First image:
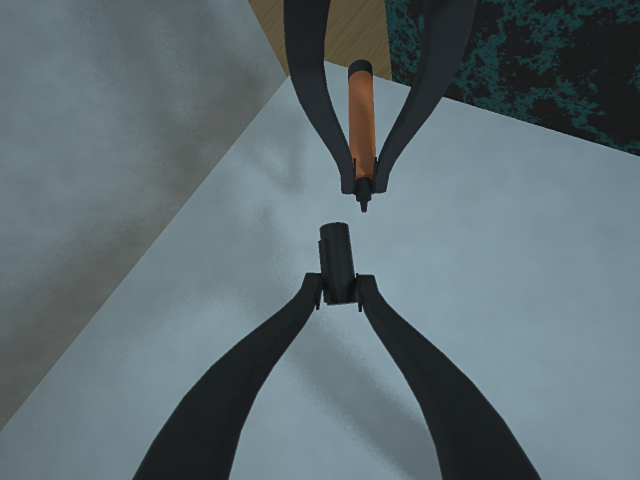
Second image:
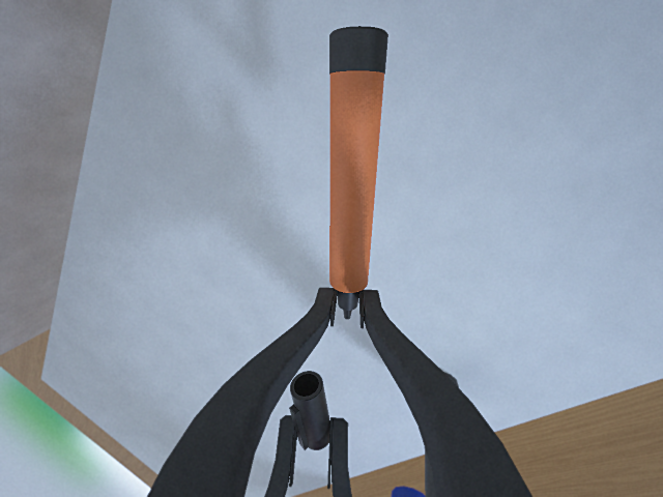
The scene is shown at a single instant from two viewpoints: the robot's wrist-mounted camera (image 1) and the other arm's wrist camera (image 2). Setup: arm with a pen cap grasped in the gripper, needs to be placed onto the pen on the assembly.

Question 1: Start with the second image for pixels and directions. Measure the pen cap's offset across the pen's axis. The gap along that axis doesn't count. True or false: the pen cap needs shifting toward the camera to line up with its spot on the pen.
False
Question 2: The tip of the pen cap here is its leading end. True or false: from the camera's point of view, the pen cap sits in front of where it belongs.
True
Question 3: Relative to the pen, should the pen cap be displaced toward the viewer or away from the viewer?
Away from the viewer
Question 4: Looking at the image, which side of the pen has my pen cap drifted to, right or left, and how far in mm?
Left, 19.8 mm
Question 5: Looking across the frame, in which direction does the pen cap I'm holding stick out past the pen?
To the left.
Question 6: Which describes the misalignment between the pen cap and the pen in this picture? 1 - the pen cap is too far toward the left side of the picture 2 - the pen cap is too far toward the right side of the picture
1
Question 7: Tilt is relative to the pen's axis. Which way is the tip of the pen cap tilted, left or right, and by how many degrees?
Left, 6.4 degrees
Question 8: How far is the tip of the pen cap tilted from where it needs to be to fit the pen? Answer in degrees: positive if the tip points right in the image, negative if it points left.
-6.4°
